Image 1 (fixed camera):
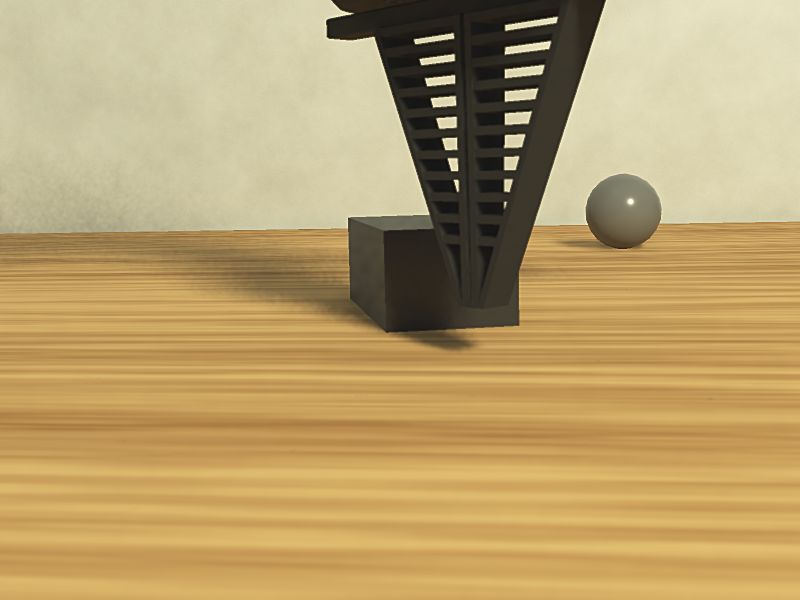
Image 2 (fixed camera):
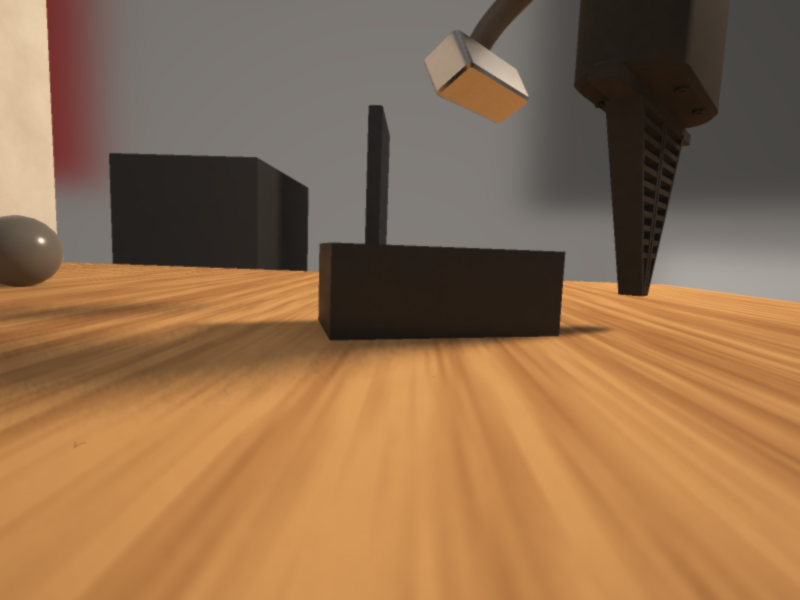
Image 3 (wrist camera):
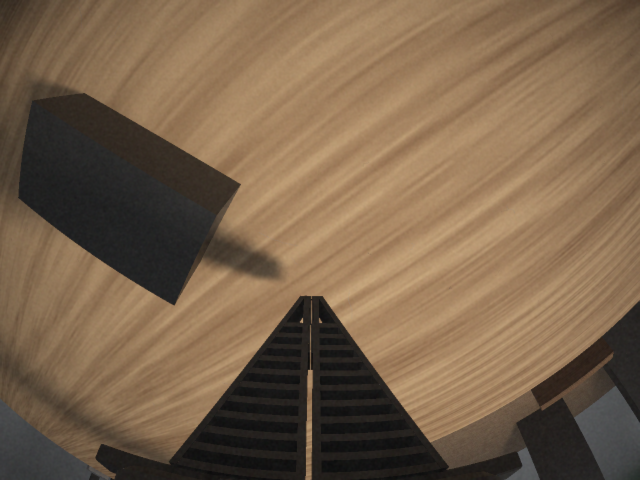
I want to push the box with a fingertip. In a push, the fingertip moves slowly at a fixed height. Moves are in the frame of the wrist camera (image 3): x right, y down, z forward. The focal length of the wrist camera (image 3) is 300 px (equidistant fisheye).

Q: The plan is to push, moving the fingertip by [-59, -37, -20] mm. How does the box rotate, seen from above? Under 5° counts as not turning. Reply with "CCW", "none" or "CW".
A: none

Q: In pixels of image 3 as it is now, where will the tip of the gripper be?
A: [163, 216]

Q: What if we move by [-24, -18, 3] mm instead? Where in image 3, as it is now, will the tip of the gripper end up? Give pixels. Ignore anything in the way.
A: [257, 262]

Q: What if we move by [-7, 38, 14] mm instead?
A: [298, 371]

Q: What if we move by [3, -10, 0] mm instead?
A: [317, 282]
